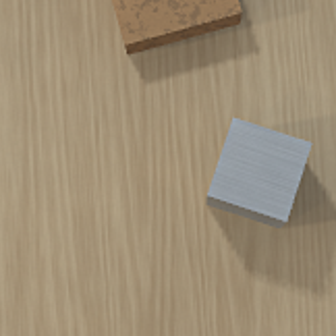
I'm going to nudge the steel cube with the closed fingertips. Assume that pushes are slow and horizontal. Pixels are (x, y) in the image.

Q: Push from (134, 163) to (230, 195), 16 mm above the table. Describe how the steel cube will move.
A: It slides, and turns counterclockwise by about 25° (seen from above).
